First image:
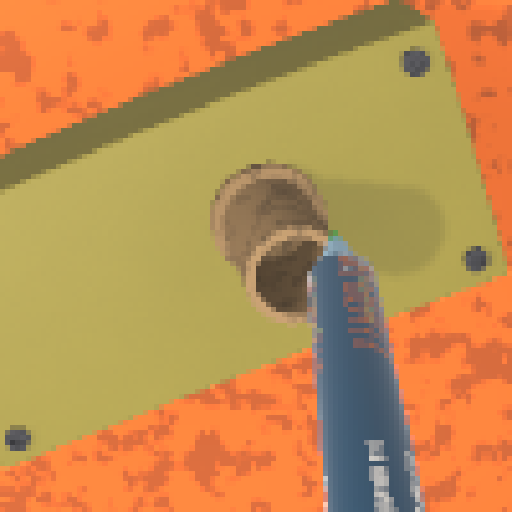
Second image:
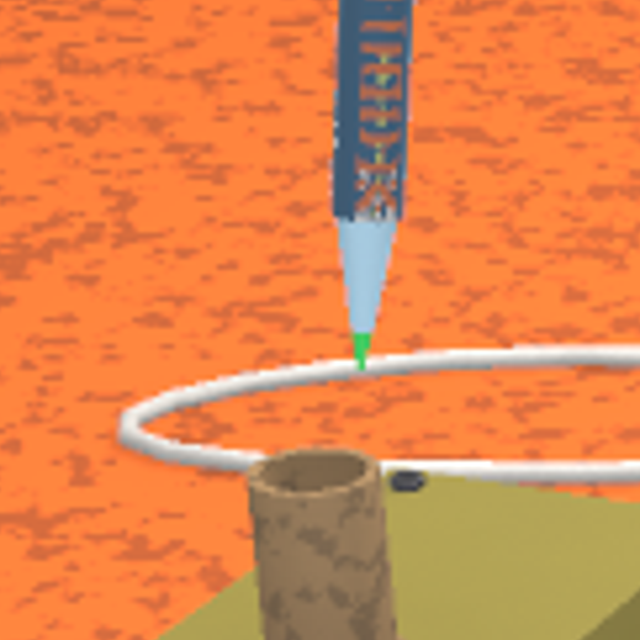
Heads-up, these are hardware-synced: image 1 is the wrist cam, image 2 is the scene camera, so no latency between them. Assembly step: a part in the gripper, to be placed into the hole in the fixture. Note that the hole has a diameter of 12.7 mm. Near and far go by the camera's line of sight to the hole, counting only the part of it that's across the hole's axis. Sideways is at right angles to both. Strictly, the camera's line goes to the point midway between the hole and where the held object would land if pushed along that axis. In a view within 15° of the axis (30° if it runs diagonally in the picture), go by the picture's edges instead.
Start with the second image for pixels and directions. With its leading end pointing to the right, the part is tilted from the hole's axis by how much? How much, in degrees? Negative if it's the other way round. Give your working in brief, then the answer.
Leading end at (360, 368)
30 mm back along its center line: (371, 112)
If it were straight, that would be at (335, 118)
The difference has a component of 36.3 px to the right
At about 9.03 px/mm, that's 36.3 / 9.03 = 4.0 mm
Its back end leans asin(4.0 / 30) = 8° that way, so its leading end points to the left
So: -8
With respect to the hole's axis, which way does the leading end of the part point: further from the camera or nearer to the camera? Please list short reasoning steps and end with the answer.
If it were straight, the part would be seen about 69° from end-on
It's seen about 74° from end-on
Its back end leans 74 - 69 = 5° further from the camera, so its leading end points nearer to the camera
So: nearer
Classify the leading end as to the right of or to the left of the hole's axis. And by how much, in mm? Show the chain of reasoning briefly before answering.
Leading end at (360, 368), hole at (313, 471)
Gap along the axis ≈ 16.8 mm
Pushed straight in, it lands at (373, 502)
Its miss has a component of 57.0 px to the right
Scale that way ≈ 8.64 px/mm
Offset = 57.0 / 8.64 = 6.6 mm
So: right, 6.6 mm
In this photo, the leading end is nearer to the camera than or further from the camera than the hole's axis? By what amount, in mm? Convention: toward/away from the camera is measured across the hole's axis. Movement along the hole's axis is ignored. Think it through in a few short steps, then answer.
The second image: leading end at (360, 368), hole at (313, 471)
The first image: leading end at (334, 234), hole at (296, 276)
Let g be the gap along the axis, d the offset away from the second image's camera, and s the offset to the right in the second image
s ≈ 6.6 mm
In the second image it looks 11.3 mm out along the axis: 0.93 g + 0.37 d = 11.3
In the first image it looks 7.1 mm across the axis (right is positive): -0.89 d - 0.46 s = 7.1
Solving: g = 16.7 mm, d = -11.4 mm
So: nearer, 11.4 mm
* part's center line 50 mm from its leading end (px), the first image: (360, 407)
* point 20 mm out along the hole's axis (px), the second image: (296, 312)
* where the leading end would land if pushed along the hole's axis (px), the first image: (309, 195)
